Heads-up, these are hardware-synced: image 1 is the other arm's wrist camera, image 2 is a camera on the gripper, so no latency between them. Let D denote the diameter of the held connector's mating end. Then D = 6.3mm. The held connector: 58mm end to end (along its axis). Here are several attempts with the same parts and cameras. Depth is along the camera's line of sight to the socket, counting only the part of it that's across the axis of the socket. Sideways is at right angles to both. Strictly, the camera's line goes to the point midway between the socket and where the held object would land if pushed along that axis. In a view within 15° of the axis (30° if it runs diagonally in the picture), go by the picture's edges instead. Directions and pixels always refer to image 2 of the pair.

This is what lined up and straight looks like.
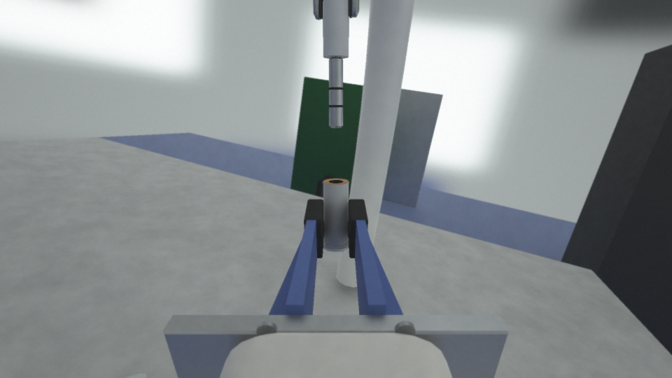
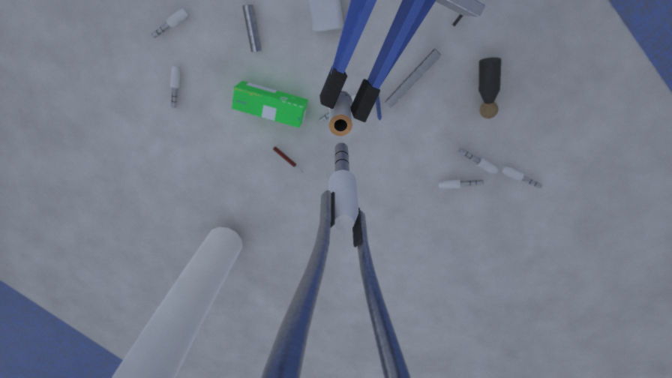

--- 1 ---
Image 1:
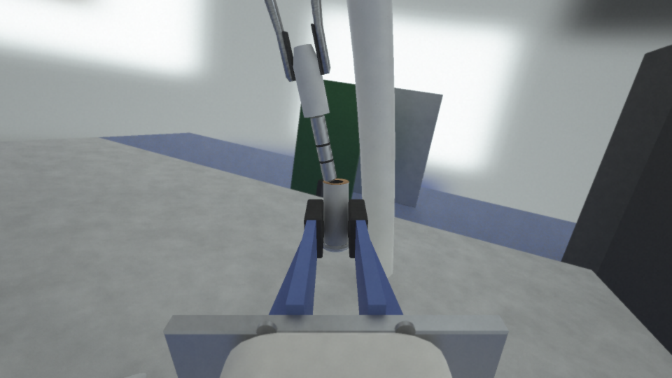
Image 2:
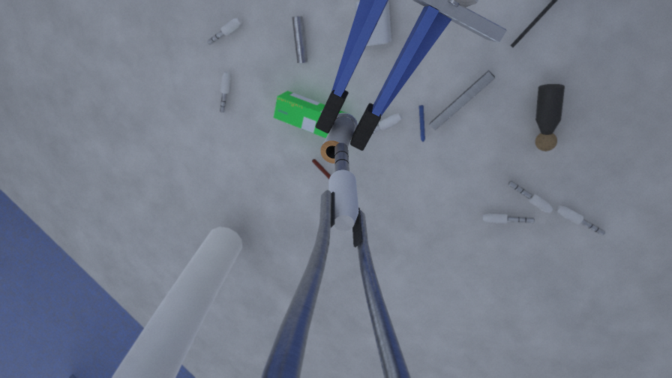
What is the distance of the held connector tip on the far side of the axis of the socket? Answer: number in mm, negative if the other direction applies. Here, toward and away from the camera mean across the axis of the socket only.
-5

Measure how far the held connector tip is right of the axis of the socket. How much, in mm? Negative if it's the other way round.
3

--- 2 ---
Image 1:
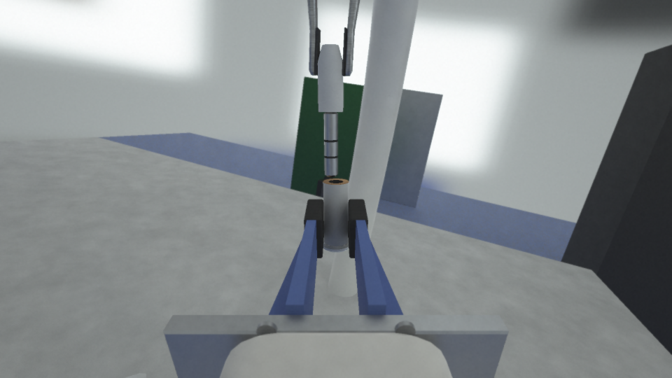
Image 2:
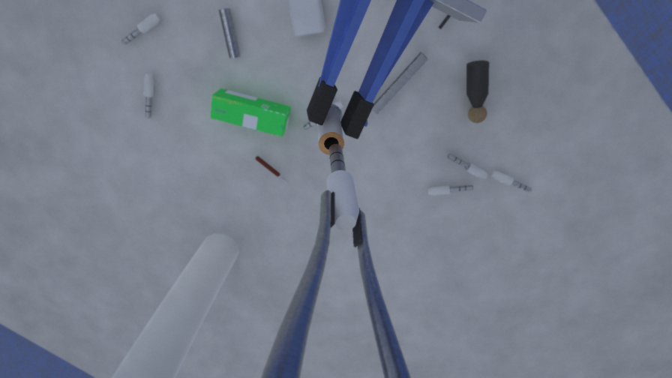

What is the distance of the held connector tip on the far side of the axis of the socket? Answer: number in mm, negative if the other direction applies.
2

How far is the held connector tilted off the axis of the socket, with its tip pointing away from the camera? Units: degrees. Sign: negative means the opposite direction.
0.7

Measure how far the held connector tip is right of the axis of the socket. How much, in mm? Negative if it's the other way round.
2

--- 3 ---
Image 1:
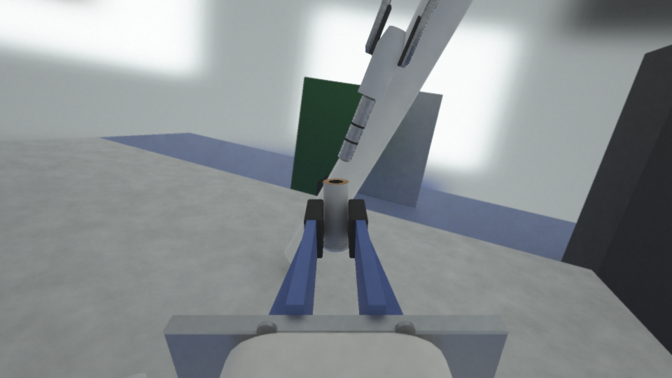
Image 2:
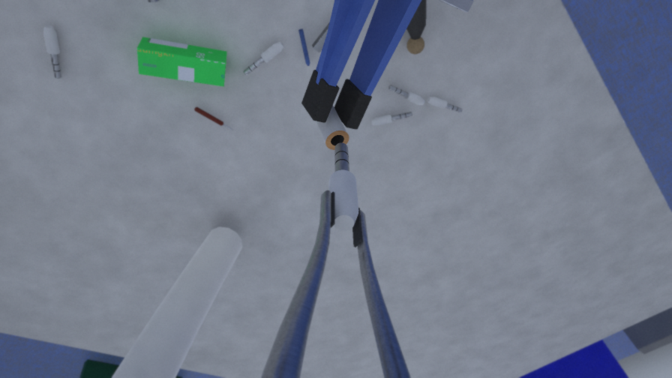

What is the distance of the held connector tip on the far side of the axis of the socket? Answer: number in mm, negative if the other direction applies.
-5

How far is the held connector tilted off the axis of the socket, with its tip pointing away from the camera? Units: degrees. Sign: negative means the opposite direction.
19.2
